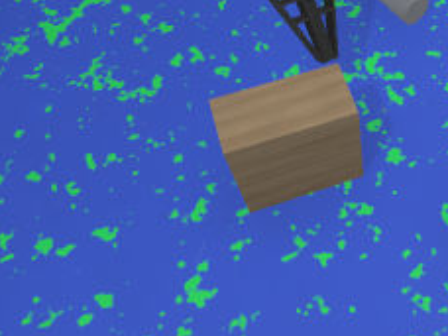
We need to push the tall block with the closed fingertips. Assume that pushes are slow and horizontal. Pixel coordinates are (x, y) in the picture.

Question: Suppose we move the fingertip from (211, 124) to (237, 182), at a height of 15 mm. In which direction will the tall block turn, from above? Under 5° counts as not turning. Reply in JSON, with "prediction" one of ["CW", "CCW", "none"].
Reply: {"prediction": "CCW"}
